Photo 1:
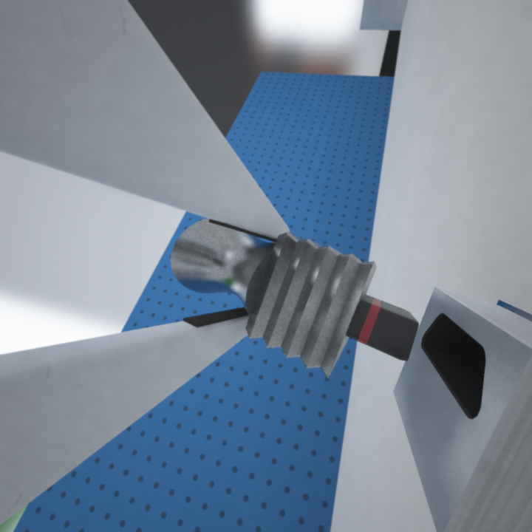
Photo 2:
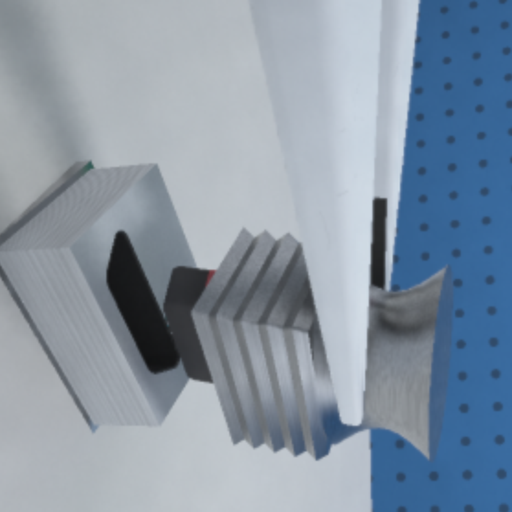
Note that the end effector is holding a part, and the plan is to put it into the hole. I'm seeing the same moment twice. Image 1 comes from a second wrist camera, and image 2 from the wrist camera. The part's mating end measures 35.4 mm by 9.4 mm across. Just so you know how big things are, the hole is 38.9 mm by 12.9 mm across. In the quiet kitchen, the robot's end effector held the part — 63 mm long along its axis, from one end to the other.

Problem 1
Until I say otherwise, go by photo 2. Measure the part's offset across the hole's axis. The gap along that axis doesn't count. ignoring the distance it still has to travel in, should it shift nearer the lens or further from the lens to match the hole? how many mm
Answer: nearer the lens, 3.6 mm
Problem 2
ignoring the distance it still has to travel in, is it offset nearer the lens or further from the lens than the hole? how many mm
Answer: further from the lens, 3.6 mm
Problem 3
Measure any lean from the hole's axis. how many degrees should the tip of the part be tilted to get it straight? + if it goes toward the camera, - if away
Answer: -4°
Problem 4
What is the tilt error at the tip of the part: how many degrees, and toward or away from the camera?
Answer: 4° toward the camera
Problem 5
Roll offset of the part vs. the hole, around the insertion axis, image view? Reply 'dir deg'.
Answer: ccw 7
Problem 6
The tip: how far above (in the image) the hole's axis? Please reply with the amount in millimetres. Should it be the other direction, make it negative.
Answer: -4.9
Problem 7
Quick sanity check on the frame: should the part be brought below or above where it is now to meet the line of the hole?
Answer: Above
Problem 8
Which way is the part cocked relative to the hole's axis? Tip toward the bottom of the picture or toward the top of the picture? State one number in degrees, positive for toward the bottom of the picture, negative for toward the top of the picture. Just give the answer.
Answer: -9
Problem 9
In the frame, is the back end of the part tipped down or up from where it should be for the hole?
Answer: down
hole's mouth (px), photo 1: [449, 351]
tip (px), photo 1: [407, 331]
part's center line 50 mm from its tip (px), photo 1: [257, 269]
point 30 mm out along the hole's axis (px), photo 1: [334, 312]
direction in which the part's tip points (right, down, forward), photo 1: [0.87, 0.35, -0.36]
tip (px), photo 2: [183, 332]
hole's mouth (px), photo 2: [142, 313]
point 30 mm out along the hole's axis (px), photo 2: [255, 310]
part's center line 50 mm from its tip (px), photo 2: [382, 363]
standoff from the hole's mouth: 8.9 mm
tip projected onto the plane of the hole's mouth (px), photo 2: [151, 332]
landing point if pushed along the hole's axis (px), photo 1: [441, 342]
